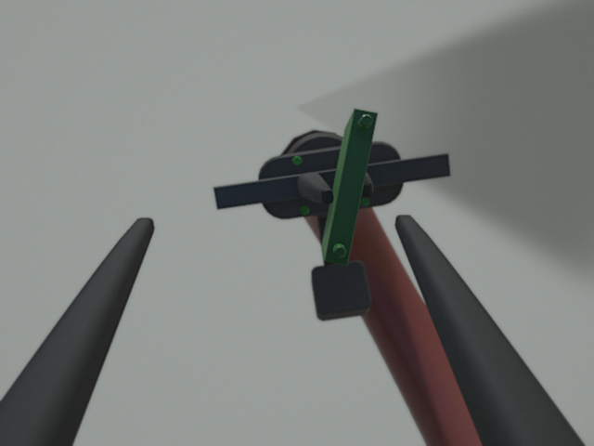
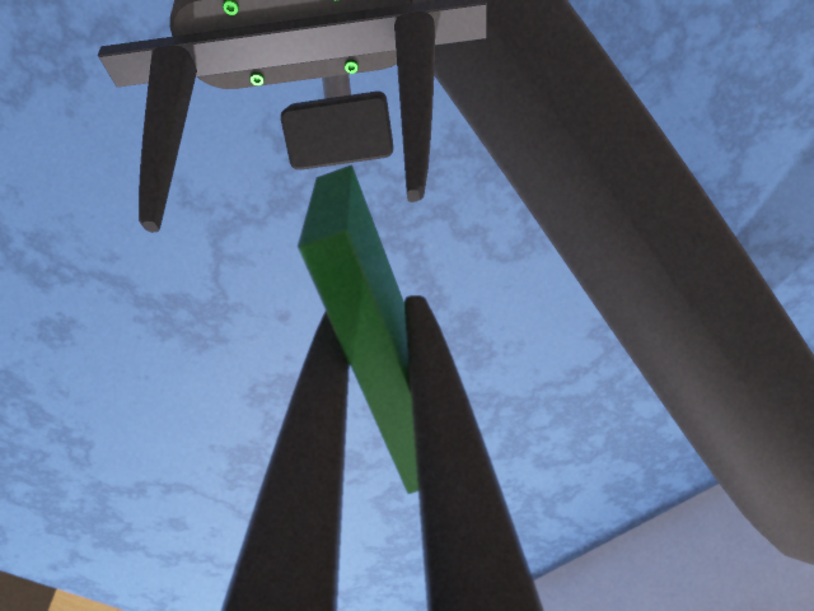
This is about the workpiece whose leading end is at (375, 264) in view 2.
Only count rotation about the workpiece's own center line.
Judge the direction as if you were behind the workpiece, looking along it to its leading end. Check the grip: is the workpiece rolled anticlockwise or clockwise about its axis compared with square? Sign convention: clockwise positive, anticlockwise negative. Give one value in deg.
-19
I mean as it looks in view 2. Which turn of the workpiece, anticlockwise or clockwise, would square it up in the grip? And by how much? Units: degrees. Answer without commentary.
Clockwise, 19°
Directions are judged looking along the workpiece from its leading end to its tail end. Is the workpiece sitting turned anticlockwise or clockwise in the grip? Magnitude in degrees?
Clockwise, 19°
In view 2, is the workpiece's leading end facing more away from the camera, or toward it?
Away
